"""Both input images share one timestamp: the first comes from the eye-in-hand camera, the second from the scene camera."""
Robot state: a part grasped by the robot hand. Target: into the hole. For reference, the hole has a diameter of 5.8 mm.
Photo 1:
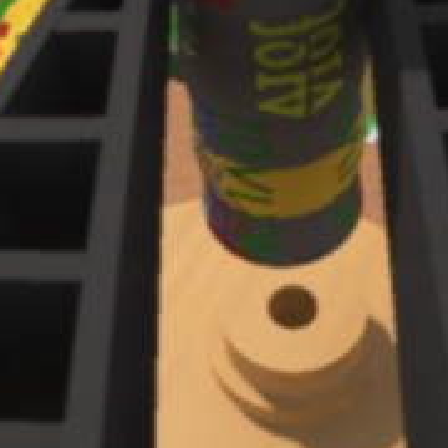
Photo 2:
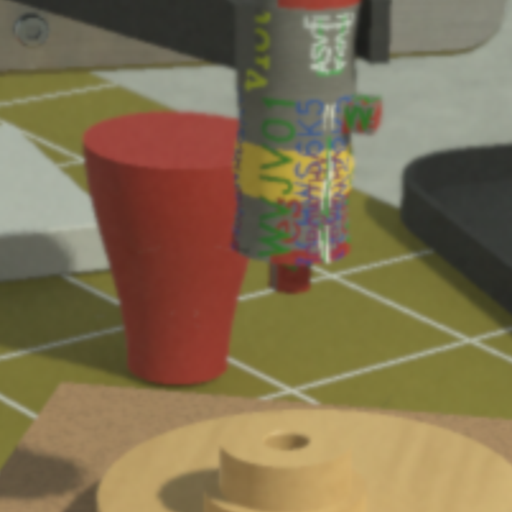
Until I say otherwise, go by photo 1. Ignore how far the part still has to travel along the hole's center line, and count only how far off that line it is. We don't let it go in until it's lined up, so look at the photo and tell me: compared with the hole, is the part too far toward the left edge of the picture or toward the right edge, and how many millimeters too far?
Toward the left edge, 0.9 mm

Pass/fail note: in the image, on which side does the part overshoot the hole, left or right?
Left

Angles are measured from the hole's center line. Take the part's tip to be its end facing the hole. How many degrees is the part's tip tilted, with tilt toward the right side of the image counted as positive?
2°

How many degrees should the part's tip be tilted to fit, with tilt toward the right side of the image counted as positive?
-2°

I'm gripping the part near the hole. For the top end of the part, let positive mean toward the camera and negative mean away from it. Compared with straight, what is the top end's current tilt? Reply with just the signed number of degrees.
3

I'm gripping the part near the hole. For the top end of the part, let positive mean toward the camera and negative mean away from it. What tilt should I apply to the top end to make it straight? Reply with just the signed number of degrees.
-3

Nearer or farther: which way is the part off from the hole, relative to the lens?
Nearer
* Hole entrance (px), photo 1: (293, 306)
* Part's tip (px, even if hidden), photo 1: (284, 229)
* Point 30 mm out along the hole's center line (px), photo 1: (293, 144)
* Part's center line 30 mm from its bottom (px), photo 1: (271, 22)
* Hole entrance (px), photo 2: (286, 440)
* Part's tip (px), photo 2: (289, 287)
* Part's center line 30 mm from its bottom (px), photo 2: (297, 64)
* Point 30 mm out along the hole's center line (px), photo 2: (290, 227)
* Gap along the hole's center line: 20.4 mm
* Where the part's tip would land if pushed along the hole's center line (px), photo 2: (286, 430)
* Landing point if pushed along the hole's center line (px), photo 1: (286, 329)
